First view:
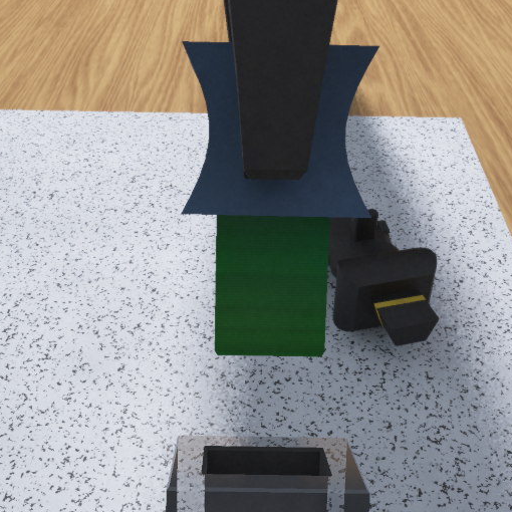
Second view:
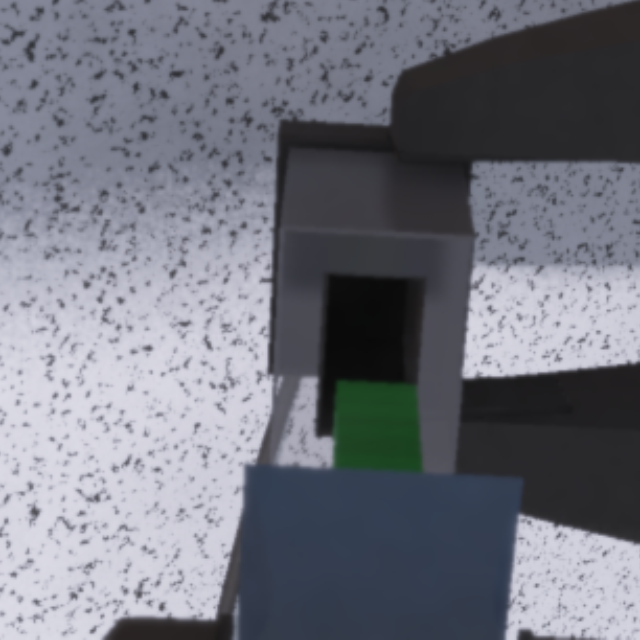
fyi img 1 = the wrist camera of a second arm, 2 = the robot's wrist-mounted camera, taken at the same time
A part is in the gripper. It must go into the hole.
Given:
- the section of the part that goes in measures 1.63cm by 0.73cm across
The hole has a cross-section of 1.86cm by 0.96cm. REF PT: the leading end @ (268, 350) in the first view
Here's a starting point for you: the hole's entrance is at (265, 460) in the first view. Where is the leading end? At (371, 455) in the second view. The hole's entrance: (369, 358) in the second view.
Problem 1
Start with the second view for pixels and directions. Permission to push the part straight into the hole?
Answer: Yes. It's lined up and straight, so guide it straight in.
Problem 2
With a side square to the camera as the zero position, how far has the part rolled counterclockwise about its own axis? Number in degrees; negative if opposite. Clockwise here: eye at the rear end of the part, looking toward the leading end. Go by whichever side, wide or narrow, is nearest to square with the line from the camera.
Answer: -4
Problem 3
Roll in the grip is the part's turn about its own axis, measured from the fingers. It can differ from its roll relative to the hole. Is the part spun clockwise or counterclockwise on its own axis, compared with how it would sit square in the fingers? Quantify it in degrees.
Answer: 0°
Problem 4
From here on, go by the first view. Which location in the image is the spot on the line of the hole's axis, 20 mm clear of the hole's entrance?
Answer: (268, 336)
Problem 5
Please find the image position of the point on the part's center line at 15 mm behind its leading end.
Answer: (270, 252)
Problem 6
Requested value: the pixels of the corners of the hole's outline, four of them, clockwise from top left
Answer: (207, 447), (320, 448), (328, 474), (204, 472)
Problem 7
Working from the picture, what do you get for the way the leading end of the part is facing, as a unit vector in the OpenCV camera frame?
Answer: [-0.02, 0.99, 0.15]
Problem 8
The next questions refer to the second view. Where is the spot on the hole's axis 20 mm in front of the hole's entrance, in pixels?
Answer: (370, 469)
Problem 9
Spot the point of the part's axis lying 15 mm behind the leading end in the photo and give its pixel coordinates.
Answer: (372, 558)
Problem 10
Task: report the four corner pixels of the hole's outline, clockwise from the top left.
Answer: (328, 276), (420, 281), (408, 437), (319, 432)
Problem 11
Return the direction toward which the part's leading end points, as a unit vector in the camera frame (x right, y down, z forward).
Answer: [0.00, -0.30, 0.96]
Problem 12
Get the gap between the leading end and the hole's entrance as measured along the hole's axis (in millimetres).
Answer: 17.8
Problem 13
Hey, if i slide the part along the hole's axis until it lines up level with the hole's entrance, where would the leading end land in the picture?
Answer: (369, 358)
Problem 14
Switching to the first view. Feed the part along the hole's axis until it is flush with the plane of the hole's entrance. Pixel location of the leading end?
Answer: (265, 460)
